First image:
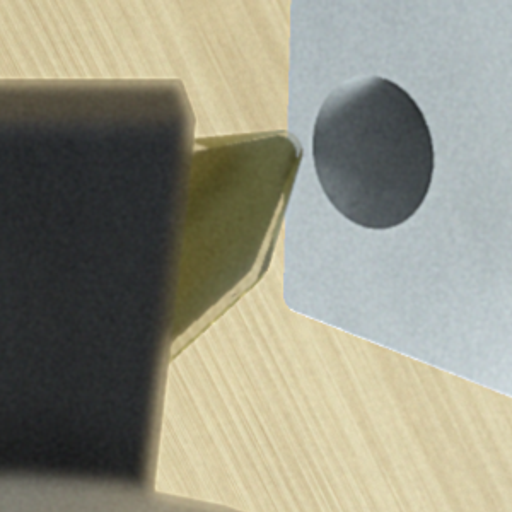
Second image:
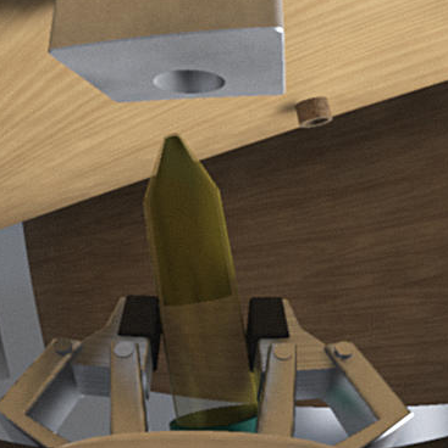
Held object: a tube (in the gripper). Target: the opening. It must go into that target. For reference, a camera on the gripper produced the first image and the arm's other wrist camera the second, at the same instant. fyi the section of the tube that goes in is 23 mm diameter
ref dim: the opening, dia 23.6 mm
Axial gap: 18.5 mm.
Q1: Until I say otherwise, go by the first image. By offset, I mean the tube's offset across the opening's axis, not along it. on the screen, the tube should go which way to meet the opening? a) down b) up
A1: a

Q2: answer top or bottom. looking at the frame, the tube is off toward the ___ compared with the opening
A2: top

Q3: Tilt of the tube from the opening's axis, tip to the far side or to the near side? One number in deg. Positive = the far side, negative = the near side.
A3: 6.5

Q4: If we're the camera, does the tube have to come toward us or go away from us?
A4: away from us

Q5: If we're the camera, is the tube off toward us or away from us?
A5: toward us
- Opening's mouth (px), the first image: (369, 154)
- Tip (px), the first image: (285, 148)
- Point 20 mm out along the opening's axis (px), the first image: (272, 184)
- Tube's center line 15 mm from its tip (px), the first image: (223, 199)
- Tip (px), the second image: (172, 137)
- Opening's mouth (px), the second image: (189, 82)
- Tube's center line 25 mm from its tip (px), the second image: (183, 211)
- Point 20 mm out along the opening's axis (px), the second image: (188, 141)
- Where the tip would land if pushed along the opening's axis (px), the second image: (173, 82)
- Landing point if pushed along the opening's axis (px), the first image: (376, 121)
